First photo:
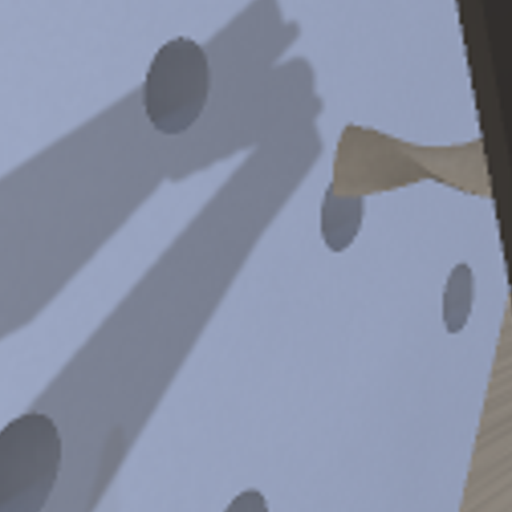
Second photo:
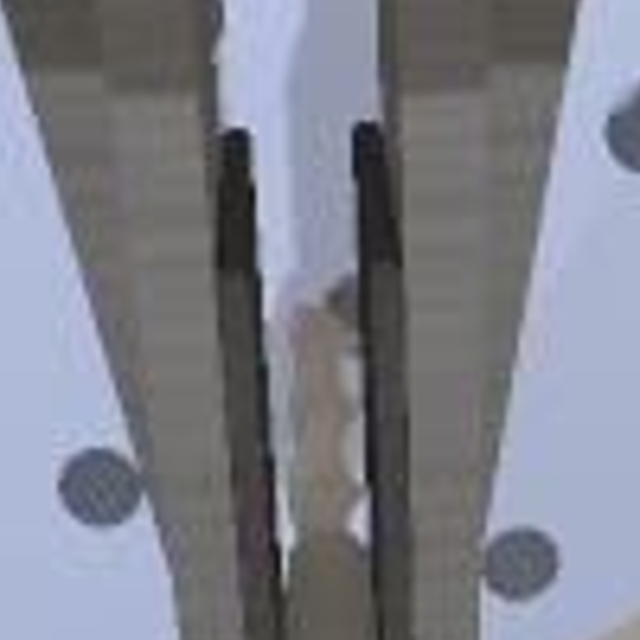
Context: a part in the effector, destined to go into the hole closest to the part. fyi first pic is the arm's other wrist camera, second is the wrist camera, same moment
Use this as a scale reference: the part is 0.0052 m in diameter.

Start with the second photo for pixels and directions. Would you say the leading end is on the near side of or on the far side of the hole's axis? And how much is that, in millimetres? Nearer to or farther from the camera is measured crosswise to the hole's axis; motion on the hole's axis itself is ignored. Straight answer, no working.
Near side, 5 mm
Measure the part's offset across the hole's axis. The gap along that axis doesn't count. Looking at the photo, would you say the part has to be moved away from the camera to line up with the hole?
Yes
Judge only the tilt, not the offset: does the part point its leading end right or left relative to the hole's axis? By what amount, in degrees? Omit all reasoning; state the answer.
Right, 5°
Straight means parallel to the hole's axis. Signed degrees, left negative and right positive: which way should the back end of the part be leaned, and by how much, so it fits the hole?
+5°
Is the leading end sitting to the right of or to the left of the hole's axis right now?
Left
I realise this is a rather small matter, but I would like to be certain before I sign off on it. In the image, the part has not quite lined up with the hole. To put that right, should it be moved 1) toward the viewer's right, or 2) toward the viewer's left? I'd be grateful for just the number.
1
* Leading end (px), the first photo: (342, 160)
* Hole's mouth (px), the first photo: (177, 85)
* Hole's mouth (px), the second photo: (364, 314)
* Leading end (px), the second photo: (324, 326)
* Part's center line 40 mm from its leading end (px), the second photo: (329, 574)
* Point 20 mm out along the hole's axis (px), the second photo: (391, 408)
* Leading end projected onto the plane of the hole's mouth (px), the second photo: (309, 268)
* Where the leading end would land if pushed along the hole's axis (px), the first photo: (162, 166)
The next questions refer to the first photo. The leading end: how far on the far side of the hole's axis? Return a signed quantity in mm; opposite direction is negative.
-1
